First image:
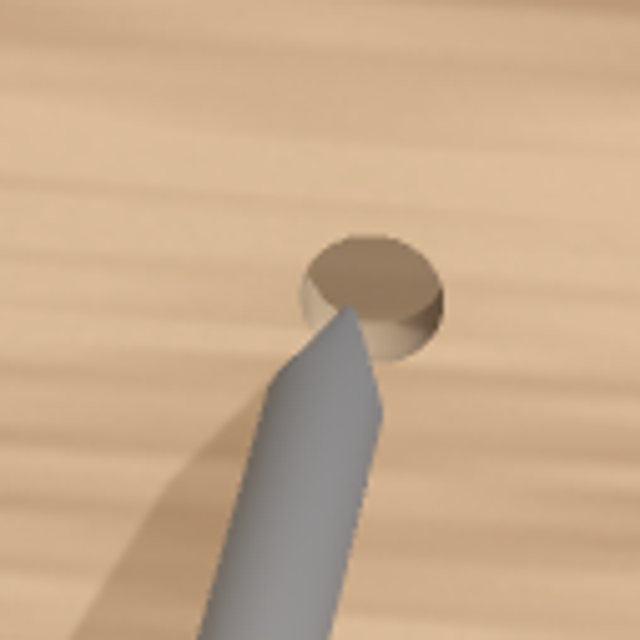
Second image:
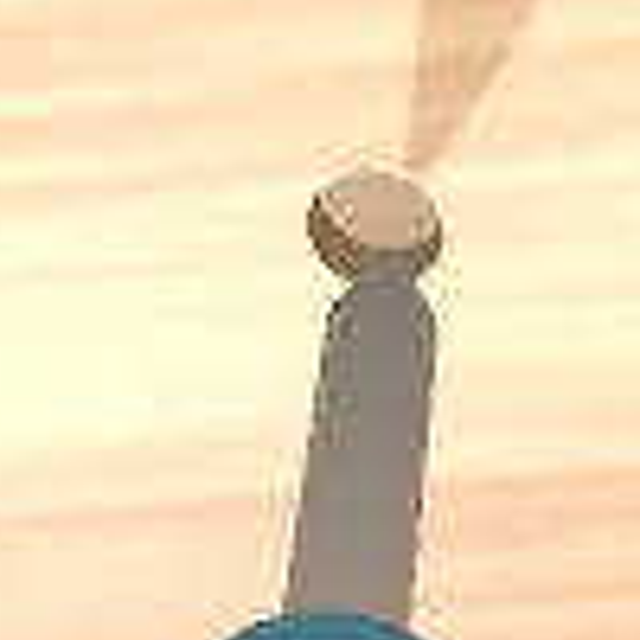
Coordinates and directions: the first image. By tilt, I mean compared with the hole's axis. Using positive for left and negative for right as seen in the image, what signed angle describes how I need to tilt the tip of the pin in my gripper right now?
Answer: 4.1°

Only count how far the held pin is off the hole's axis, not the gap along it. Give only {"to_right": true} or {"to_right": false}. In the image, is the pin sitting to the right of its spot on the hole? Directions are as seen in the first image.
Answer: {"to_right": false}

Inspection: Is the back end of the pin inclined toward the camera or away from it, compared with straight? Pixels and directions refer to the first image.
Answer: The back end is inclined 3.1° away from the camera.

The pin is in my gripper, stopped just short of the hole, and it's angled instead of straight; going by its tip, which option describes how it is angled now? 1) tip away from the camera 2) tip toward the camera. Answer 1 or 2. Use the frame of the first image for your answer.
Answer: 2

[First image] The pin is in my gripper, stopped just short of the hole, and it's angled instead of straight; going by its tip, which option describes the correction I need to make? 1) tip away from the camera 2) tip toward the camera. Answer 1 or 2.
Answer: 1
